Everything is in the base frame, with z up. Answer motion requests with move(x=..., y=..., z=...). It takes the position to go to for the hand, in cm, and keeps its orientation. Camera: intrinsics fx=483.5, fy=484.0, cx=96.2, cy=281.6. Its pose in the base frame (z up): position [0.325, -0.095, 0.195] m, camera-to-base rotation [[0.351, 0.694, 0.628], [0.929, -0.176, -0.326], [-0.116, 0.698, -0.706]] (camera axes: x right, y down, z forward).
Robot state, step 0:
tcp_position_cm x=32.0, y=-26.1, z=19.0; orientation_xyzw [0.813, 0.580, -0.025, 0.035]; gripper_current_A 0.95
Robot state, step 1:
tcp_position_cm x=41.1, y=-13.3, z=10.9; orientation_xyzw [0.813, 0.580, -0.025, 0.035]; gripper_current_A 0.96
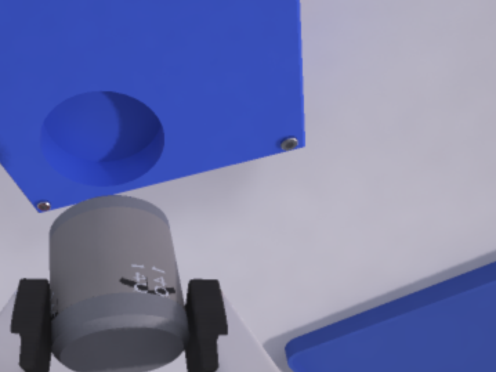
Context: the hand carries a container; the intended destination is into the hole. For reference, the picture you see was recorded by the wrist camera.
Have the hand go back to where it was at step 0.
move(x=32.0, y=-26.1, z=19.0)

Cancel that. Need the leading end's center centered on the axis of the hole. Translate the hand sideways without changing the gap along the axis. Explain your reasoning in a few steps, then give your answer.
Now at x=41.1, y=-13.3, z=10.9
Move by x=0.8, y=-0.6, z=-0.2
x: 41.1 + 0.8 = 41.9
y: -13.3 - 0.6 = -13.9
z: 10.9 - 0.2 = 10.7
Final answer: move(x=41.9, y=-13.9, z=10.7)
